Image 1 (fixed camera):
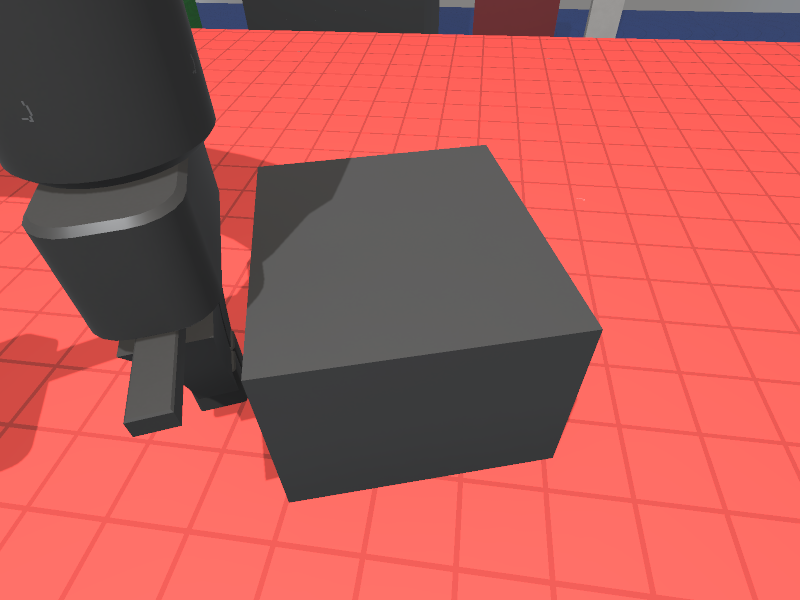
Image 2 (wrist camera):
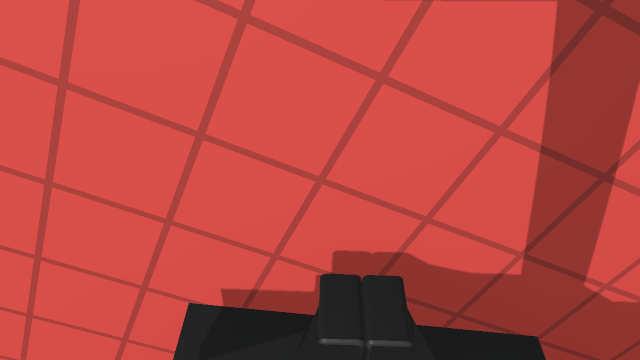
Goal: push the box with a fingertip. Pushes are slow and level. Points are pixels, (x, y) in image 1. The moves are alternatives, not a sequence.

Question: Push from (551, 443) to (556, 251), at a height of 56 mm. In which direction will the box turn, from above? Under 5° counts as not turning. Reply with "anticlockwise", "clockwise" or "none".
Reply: anticlockwise

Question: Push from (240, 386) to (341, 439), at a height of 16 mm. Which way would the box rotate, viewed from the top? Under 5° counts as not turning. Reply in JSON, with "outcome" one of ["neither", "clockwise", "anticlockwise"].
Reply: {"outcome": "anticlockwise"}

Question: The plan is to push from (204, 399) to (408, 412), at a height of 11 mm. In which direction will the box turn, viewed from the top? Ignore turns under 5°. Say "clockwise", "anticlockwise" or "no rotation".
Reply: anticlockwise

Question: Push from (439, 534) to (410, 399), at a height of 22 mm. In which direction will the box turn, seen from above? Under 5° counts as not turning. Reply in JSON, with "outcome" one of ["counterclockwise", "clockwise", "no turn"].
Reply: {"outcome": "no turn"}
